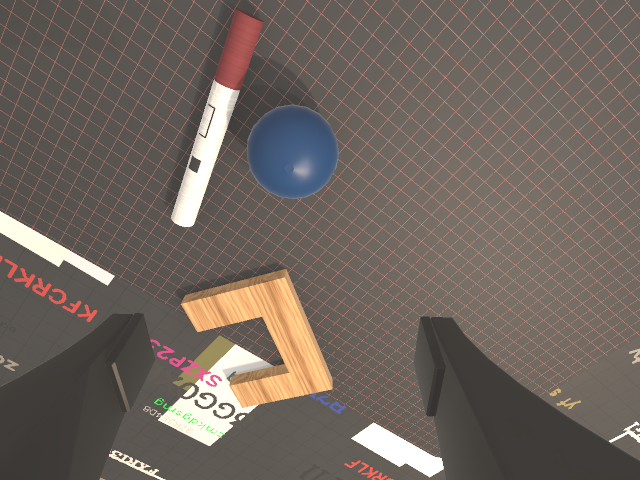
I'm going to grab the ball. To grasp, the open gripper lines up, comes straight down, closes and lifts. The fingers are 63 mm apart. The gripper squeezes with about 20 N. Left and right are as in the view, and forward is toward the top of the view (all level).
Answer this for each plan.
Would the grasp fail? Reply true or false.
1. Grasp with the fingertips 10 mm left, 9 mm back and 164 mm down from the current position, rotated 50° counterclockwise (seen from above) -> false
